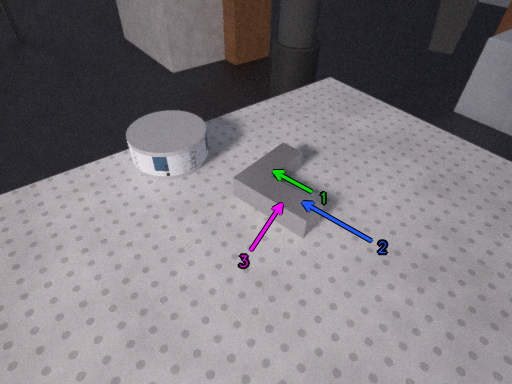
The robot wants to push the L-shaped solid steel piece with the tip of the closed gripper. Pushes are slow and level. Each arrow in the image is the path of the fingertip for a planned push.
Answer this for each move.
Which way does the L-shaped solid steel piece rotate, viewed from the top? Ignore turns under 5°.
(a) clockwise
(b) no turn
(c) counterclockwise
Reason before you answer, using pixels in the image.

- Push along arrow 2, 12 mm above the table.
Center of mass: (275, 186)
Path: (370, 240) to (303, 202)
Looking along the push, its line passes 1 mm left of the center of mass.
That leaves almost no lever to turn it.
Answer: b
